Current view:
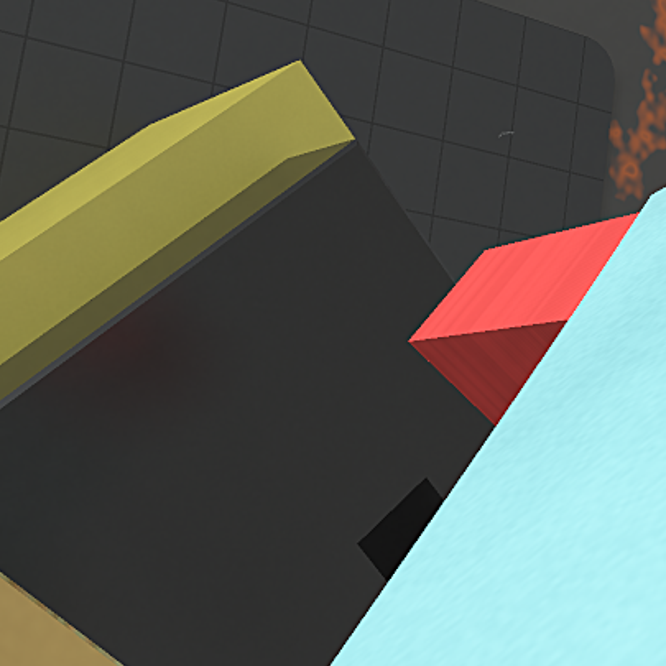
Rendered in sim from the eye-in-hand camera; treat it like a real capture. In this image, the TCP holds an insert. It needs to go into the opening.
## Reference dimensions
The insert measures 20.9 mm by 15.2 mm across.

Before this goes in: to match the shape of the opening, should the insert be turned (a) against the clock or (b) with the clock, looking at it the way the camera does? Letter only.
b

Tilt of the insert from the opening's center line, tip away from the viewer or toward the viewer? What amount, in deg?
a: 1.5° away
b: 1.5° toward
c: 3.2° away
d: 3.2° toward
c

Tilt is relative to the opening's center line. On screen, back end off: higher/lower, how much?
Higher, 2.5°

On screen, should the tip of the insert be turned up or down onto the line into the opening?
up

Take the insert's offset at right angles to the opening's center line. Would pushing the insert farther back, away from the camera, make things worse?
No

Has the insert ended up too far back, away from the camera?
No
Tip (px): (505, 352)
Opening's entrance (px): (428, 555)
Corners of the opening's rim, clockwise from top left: (357, 543), (426, 476), (494, 567), (430, 635)
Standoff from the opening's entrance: 69.7 mm
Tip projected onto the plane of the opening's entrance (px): (287, 351)
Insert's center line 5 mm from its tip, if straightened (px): (527, 352)
